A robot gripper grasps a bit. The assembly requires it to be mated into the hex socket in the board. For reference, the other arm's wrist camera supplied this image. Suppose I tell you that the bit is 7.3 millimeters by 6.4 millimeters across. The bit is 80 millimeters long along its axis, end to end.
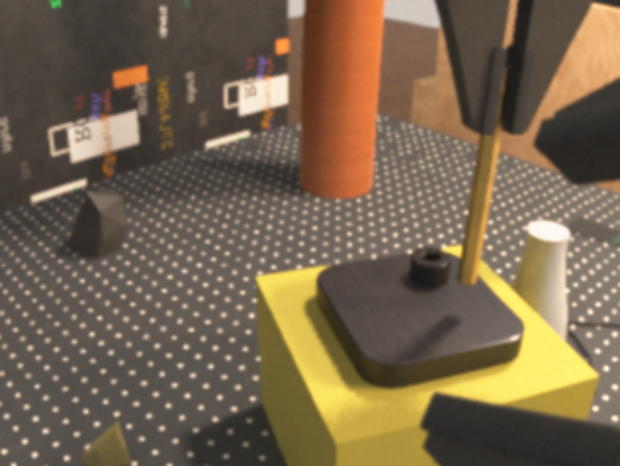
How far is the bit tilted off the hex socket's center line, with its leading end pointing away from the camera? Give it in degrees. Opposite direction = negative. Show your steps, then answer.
If it were straight, the bit would be seen about 60° from end-on
It's seen about 64° from end-on
Its rear end leans 64 - 60 = 4° away from the camera, so its leading end points towards the camera
Answer: -4

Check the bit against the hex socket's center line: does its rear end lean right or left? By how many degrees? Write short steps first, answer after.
Leading end at [466, 281]
50 mm back along its center line: [487, 152]
If it were straight, that would be at [480, 154]
The difference has a component of 6.9 px right
At about 2.92 px/mm, that's 6.9 / 2.92 = 2.4 mm
Its rear end leans asin(2.4 / 50) = 3° that way, so its leading end points left
Answer: 3° right

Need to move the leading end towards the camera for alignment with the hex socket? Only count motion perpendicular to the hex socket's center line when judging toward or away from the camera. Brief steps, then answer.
Leading end at [466, 281], hex socket at [430, 256]
Gap along the axis ≈ 3.3 mm
Pushed straight in, it lands at [465, 289]
Its miss has a component of 29.4 px towards the camera
Scale that way ≈ 1.28 px/mm
Offset = 29.4 / 1.28 = 23.0 mm
Answer: no

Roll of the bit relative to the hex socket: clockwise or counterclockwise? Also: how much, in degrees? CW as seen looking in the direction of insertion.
Unclear from this view: probably between 23° clockwise and 23° counterclockwise. A closer look or another angle would help.
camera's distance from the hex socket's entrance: 28.5 cm
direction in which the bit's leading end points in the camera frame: [-0.10, 0.91, 0.41]
